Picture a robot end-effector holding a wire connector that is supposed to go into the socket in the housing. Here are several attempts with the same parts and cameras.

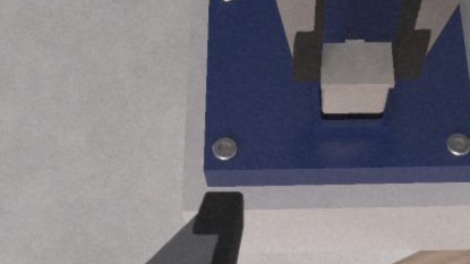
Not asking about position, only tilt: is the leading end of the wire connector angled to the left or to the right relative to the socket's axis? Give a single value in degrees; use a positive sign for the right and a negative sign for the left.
0
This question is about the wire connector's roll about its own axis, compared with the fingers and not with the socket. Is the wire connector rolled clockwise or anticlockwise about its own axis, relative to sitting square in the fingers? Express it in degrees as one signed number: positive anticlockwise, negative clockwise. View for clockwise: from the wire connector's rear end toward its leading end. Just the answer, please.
0
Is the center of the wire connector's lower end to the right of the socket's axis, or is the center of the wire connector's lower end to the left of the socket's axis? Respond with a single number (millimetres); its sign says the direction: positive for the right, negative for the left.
0.1
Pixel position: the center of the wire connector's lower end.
x=352, y=94
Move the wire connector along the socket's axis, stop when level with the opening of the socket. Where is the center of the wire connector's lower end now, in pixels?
x=351, y=99
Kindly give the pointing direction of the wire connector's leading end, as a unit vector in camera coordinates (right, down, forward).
[-0.01, 0.43, 0.90]

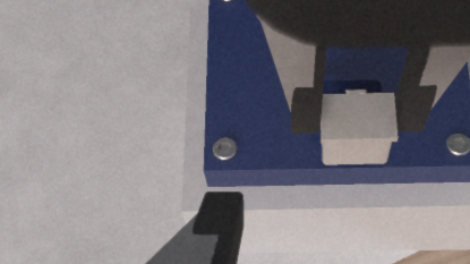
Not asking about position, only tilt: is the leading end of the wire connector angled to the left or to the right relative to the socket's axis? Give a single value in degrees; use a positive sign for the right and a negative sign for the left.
0
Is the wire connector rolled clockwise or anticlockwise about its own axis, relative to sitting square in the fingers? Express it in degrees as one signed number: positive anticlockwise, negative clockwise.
0
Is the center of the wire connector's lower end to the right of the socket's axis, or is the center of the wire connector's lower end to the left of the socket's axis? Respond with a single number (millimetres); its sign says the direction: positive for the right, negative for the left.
2.4
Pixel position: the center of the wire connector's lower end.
x=353, y=144
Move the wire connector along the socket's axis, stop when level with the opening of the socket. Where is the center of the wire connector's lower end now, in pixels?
x=352, y=153
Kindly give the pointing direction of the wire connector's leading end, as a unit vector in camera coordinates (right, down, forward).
[0.00, 0.42, 0.91]

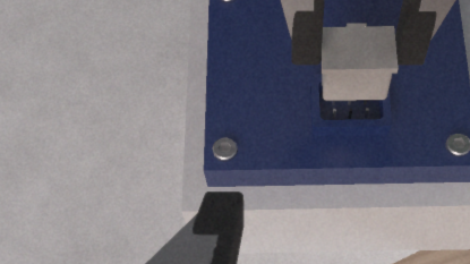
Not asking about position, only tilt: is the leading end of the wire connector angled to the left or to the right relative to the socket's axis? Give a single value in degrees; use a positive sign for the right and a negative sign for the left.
0
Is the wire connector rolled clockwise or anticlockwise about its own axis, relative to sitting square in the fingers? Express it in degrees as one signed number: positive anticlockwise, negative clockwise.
1
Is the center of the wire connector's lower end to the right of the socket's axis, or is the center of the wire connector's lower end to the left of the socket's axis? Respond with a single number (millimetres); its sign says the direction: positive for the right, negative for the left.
0.1
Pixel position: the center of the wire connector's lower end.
x=353, y=81
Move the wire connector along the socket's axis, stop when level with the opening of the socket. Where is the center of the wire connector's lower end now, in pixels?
x=351, y=100
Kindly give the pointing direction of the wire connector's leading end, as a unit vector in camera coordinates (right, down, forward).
[-0.01, 0.43, 0.90]

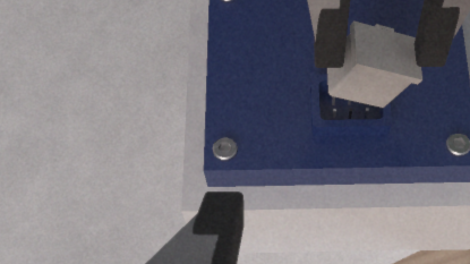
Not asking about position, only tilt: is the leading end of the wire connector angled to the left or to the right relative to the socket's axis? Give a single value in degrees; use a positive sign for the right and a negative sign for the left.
-24
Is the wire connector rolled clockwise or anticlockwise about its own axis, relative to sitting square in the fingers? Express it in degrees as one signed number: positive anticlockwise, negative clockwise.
0
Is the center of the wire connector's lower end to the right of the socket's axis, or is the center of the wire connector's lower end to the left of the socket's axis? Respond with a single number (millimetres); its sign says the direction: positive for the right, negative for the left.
0.6
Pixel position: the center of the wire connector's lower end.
x=355, y=82
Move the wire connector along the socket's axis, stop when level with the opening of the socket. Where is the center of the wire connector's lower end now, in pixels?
x=352, y=107
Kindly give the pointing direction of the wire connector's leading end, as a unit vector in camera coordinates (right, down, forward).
[-0.43, 0.41, 0.80]

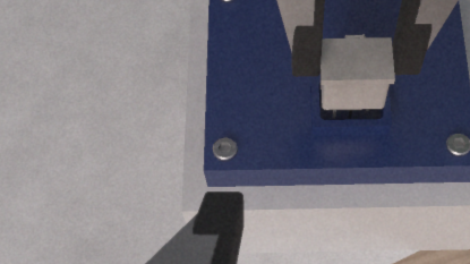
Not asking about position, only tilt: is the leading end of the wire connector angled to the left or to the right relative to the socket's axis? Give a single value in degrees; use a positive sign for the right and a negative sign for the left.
0
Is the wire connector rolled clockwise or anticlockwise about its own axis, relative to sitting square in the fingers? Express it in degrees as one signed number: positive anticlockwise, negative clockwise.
0
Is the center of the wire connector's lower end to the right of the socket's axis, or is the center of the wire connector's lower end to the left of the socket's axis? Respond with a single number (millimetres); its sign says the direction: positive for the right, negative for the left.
0.0
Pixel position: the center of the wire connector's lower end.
x=352, y=90
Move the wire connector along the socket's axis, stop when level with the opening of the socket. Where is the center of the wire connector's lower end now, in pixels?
x=350, y=99
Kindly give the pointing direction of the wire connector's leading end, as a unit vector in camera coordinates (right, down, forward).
[-0.01, 0.43, 0.90]

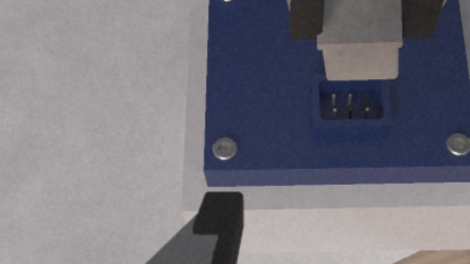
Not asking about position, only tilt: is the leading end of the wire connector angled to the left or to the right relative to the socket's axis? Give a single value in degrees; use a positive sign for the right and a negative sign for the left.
7
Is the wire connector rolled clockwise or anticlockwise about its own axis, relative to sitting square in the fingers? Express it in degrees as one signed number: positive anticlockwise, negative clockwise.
-3
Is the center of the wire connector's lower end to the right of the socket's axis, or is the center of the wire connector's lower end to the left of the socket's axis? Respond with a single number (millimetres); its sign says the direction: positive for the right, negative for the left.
1.2
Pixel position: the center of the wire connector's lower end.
x=361, y=59
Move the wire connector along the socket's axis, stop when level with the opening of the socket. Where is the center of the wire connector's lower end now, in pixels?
x=352, y=117
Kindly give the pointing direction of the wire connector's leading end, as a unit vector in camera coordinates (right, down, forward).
[0.11, 0.43, 0.90]

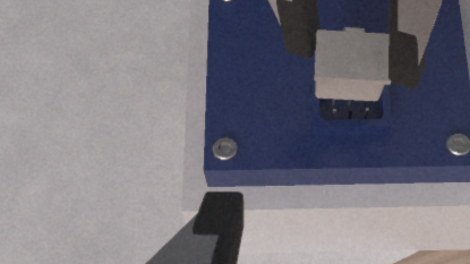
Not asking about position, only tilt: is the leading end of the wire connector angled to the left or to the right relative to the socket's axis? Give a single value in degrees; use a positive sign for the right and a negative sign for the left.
-3
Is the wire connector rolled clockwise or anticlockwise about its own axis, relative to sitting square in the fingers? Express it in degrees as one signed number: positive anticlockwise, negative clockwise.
18
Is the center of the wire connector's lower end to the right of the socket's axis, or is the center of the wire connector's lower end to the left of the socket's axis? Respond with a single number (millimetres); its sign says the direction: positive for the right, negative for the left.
-1.5
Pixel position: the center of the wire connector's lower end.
x=347, y=78
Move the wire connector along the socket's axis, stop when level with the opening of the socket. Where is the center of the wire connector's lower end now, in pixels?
x=344, y=101
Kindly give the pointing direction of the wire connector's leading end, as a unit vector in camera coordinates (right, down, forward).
[-0.03, 0.26, 0.96]

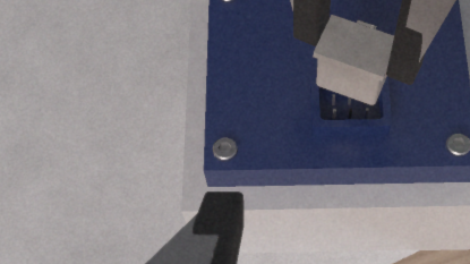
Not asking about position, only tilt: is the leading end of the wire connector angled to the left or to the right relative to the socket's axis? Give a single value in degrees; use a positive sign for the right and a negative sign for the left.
0
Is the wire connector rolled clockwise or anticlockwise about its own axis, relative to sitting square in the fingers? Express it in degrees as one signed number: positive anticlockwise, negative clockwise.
3
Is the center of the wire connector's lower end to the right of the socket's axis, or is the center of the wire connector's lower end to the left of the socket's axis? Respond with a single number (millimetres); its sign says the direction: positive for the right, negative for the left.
-0.4
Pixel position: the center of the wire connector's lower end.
x=352, y=78
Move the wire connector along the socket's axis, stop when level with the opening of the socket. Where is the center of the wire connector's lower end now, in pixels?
x=350, y=93
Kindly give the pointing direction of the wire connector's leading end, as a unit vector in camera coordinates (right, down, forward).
[-0.01, 0.43, 0.90]
